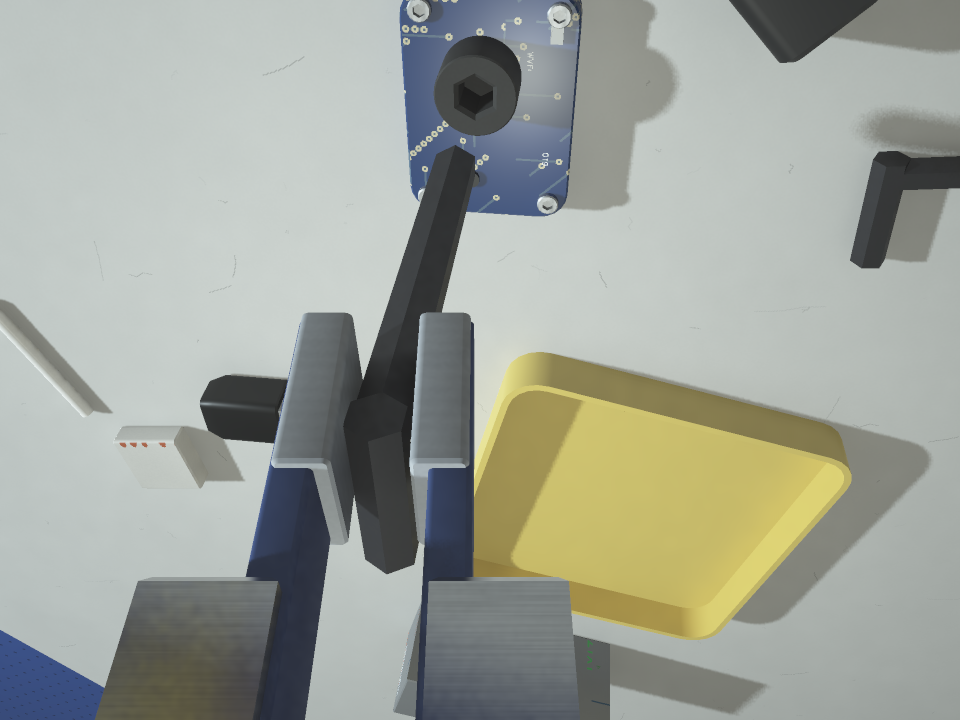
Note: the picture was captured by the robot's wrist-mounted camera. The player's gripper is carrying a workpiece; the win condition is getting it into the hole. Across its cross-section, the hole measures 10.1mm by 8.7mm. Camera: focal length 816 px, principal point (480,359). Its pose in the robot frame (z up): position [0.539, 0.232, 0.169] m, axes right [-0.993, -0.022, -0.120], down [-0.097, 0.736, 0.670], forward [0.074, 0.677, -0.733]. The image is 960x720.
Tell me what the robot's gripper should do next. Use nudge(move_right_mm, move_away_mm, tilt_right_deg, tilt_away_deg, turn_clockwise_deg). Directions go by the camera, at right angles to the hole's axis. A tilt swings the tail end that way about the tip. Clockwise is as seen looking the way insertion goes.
nudge(0.0, -0.1, 0, 0, 0)
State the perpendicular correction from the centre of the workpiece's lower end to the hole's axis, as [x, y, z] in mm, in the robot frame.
[0.0, -0.1, 0.0]
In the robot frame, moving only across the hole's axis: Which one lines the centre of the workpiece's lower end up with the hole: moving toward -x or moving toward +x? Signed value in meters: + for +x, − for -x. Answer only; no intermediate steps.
0.0000
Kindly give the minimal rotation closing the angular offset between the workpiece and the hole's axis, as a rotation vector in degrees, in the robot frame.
[0, 0, 0]
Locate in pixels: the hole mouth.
(475,97)
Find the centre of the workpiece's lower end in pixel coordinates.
(456,163)
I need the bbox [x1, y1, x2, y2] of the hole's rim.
[457, 79, 492, 115]
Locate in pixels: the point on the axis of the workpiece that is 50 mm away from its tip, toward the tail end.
(416,305)
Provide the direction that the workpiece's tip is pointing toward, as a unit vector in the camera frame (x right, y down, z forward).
[0.12, -0.67, 0.73]
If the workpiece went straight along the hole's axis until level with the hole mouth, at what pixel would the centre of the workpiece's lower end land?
(475,97)
